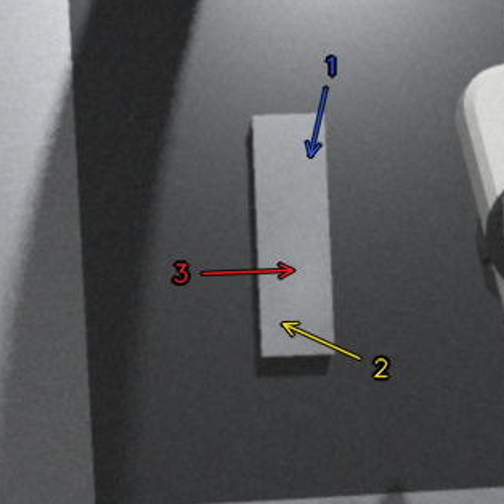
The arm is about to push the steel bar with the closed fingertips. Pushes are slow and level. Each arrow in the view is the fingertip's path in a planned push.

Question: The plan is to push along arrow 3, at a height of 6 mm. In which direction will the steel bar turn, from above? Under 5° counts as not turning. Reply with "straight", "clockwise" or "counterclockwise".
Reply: counterclockwise
